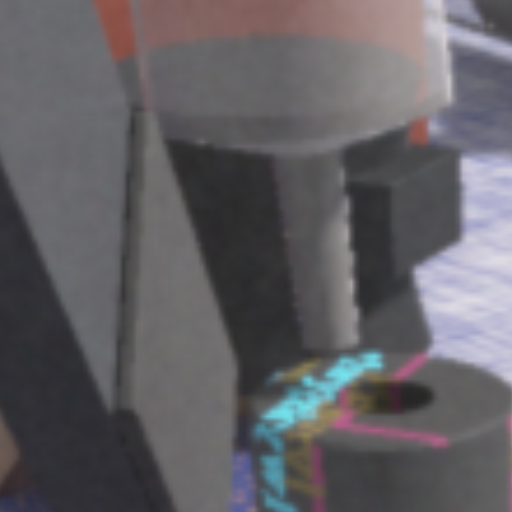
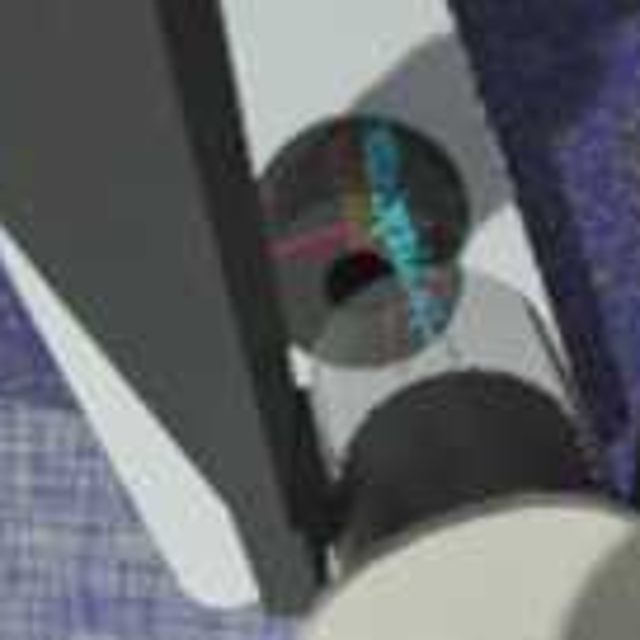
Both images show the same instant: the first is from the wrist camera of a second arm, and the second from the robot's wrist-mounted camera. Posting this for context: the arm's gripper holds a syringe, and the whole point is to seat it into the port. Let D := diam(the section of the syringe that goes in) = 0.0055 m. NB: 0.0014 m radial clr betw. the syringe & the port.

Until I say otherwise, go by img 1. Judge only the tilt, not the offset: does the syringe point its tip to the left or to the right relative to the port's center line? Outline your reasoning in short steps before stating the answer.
Tip at x=330, y=343
20 mm back along its center line: x=298, y=91
If it were straight, that would be at x=317, y=94
The difference has a component of 18.1 px to the left
At about 13.09 px/mm, that's 18.1 / 13.09 = 1.4 mm
Its rear end leans asin(1.4 / 20) = 4° that way, so its tip points to the right
Answer: right
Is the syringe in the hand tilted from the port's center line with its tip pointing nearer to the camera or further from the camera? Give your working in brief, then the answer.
If it were straight, the syringe would be seen about 71° from end-on
It's seen about 75° from end-on
Its rear end leans 75 - 71 = 4° further from the camera, so its tip points nearer to the camera
Answer: nearer
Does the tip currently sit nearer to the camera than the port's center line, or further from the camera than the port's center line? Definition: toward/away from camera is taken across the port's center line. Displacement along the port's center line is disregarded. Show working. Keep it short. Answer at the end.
Img 1: tip at x=330, y=343, port at x=383, y=397
Img 2: tip at x=406, y=290, port at x=361, y=284
Let g be the gap along the axis, d the offset away from img 1's camera, and s the offset to the right in img 1
s ≈ -4.0 mm
In img 1 it looks 4.4 mm out along the axis: 0.94 g + 0.34 d = 4.4
In img 2 it looks 4.6 mm across the axis (right is positive): 0.69 d - 0.72 s = 4.6
Solving: g = 3.8 mm, d = 2.5 mm
Answer: further
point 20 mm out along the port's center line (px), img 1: x=372, y=150
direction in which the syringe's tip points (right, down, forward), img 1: [0.06, 0.90, 0.43]
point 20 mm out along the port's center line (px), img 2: x=365, y=378
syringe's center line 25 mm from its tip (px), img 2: x=443, y=413
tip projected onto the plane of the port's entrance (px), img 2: x=405, y=274
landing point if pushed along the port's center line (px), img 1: x=333, y=388
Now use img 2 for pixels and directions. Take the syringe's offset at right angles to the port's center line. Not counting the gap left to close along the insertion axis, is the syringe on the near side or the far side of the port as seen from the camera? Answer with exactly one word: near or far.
near
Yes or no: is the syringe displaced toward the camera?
Yes
